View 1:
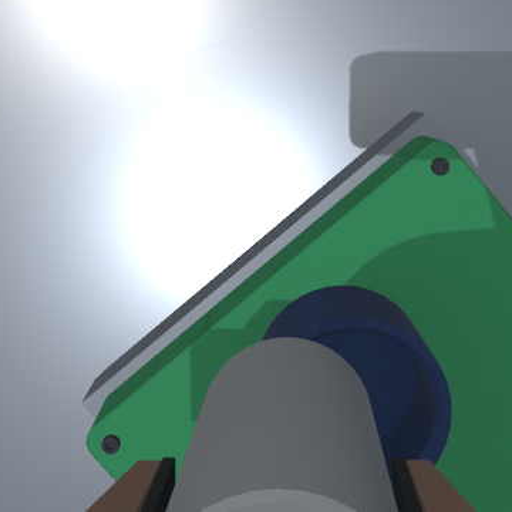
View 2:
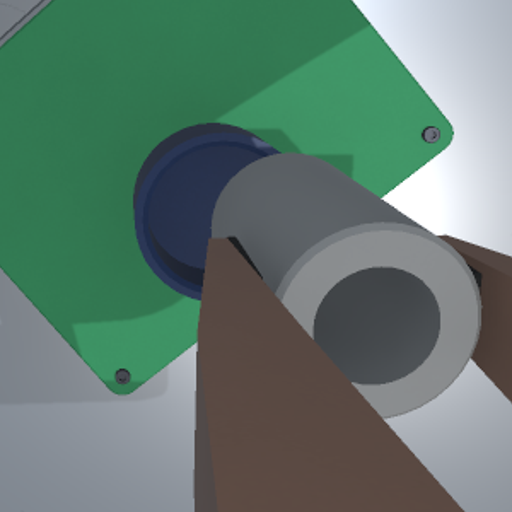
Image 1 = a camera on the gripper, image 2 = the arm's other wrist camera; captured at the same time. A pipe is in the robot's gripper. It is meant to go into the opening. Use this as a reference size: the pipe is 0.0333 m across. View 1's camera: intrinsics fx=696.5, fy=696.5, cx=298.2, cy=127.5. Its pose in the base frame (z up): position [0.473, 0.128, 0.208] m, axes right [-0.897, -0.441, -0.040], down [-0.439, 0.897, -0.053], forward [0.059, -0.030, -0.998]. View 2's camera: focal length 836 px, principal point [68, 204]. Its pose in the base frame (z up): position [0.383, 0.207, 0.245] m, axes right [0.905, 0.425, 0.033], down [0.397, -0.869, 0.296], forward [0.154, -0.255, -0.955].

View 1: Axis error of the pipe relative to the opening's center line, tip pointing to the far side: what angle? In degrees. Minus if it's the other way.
4
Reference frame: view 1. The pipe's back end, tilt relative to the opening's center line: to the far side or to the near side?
near side
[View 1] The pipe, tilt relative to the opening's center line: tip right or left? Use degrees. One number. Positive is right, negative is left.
2
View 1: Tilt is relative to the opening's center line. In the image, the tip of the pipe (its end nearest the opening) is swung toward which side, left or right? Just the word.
right
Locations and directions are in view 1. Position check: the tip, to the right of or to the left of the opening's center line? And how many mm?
13.3 mm left
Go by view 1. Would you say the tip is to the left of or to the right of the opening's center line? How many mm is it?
13.3 mm left
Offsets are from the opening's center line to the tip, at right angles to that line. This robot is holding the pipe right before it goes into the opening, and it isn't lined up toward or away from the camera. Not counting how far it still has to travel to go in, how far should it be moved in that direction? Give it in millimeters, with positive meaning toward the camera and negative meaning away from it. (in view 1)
-3.1 mm
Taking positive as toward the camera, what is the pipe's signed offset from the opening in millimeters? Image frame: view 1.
+3.1 mm
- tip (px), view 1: [287, 422]
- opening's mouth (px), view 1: [354, 415]
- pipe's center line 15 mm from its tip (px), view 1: [285, 459]
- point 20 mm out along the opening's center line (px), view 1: [369, 469]
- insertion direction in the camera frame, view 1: [-0.05, -0.06, 1.00]
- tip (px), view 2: [285, 226]
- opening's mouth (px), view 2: [221, 219]
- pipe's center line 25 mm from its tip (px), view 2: [317, 261]
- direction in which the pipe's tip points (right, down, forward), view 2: [0.01, -0.25, 0.97]
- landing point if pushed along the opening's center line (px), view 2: [282, 222]
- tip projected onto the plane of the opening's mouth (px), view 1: [286, 413]
